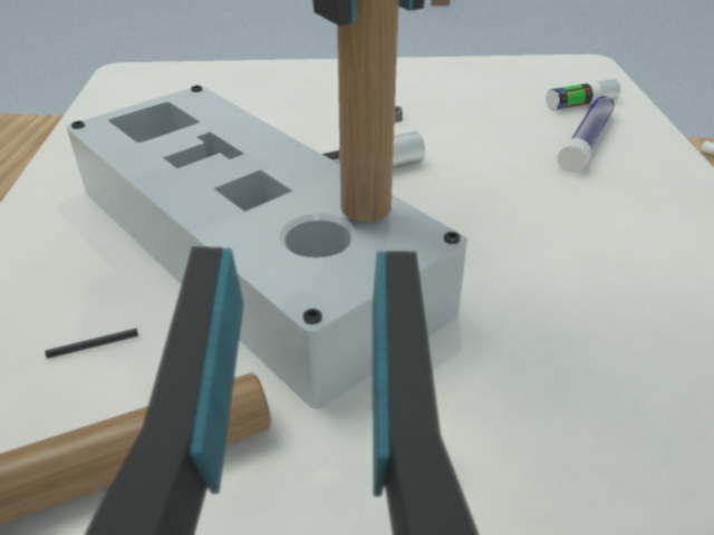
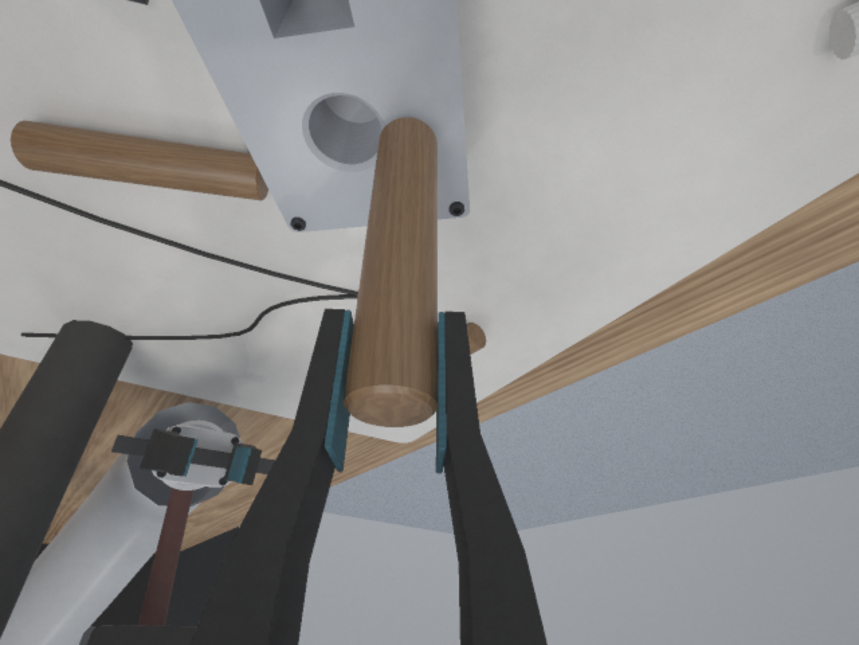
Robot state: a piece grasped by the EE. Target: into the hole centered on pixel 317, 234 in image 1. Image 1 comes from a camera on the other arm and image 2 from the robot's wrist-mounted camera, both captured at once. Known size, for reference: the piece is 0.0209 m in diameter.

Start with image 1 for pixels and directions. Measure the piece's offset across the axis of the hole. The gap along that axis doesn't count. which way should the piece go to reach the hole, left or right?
left

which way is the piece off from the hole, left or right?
right

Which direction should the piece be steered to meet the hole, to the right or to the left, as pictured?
It should be steered to the left.

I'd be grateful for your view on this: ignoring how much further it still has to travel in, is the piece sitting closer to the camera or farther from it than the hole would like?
farther

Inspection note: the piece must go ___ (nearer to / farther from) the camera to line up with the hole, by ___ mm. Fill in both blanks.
Nearer to, 11.7 mm
